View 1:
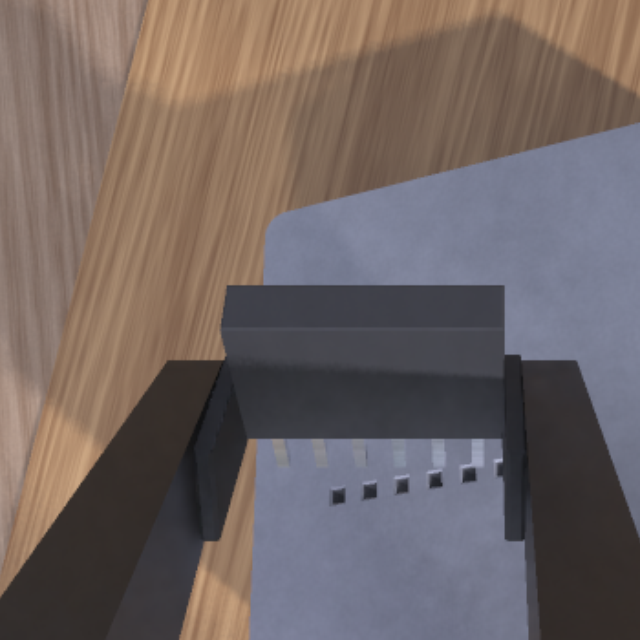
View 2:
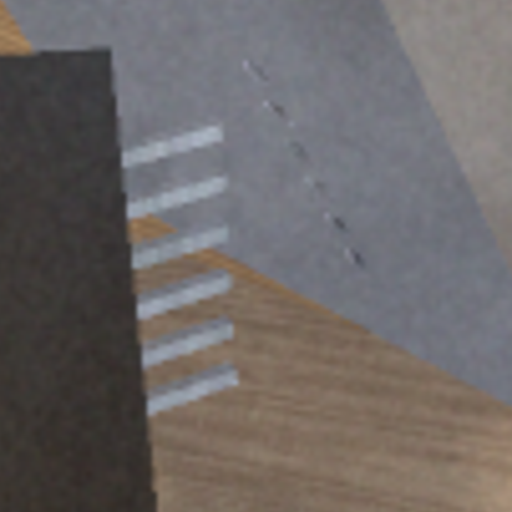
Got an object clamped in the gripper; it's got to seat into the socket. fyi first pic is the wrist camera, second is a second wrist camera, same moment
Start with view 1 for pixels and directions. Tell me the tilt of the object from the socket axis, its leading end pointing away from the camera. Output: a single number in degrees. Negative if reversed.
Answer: 15
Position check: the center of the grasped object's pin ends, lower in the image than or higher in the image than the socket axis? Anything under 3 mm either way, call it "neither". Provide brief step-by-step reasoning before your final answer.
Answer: Leading end at (381, 462), socket at (418, 482)
Gap along the axis ≈ 11.4 mm
Pushed straight in, it lands at (419, 481)
Its miss has a component of 1.1 px toward the top of the picture
Scale that way ≈ 7.5 px/mm
Offset = 1.1 / 7.5 = 0.1 mm
So: neither
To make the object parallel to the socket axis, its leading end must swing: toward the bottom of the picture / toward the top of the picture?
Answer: Up
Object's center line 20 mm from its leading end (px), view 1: (372, 381)
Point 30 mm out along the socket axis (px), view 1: (307, 426)
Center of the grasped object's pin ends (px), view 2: (225, 254)
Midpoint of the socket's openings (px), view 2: (308, 170)
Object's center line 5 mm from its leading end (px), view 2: (175, 269)
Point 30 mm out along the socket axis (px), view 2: (82, 406)
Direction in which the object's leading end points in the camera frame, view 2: [0.89, -0.20, 0.41]
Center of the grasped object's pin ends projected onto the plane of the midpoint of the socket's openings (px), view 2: (307, 168)
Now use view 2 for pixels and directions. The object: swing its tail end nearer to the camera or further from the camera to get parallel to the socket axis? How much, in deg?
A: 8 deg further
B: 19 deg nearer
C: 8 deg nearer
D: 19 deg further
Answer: A
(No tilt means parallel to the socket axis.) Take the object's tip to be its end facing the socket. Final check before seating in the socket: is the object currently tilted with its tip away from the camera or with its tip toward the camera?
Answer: It is tilted with its tip 8° away from the camera.
